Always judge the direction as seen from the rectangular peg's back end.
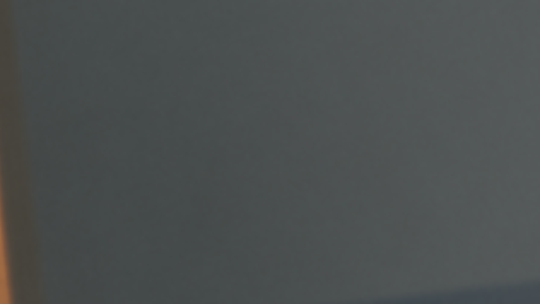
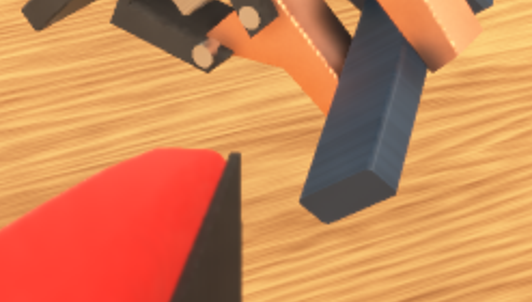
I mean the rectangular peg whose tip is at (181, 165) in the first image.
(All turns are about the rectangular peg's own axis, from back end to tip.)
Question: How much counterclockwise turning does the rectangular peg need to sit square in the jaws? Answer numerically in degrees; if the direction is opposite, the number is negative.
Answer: -6
